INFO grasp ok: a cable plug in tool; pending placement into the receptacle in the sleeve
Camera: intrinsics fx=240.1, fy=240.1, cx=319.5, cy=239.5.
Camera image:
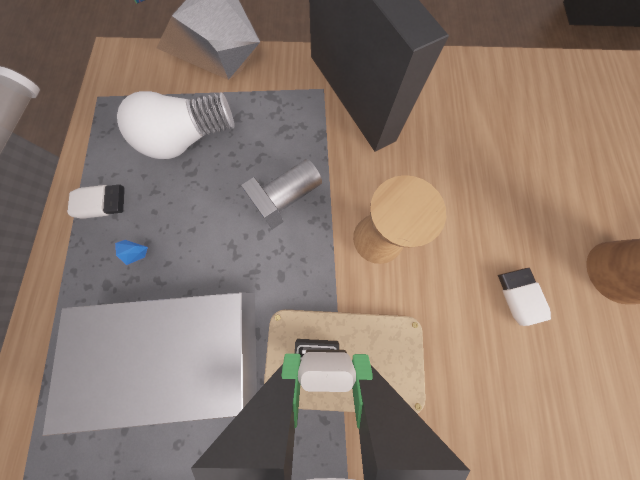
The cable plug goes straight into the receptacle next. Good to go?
Not yet. Swing the cable plug's tail end 2.6° up in the image, pivoting on its tip. Turn it 2.5° clockwise, as seen from its tail end. Move the cable plug 5 mm left and 3 mm down in the image. Then slide it straight in.
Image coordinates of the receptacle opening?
x=316, y=352
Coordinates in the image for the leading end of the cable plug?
x=326, y=355
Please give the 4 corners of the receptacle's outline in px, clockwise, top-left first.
x=298, y=346, x=335, y=348, x=335, y=359, x=298, y=357
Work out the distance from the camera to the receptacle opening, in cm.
16.6 cm
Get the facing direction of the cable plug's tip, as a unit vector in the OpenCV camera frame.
[0.01, 0.18, 0.98]
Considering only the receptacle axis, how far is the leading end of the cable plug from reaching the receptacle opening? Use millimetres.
Hard to tell when looking along the axis: probably 11 to 29 mm. A side view would help.
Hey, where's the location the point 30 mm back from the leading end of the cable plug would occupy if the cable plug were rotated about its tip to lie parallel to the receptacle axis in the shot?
x=328, y=371
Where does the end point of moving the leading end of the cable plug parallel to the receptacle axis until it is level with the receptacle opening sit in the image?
x=325, y=347
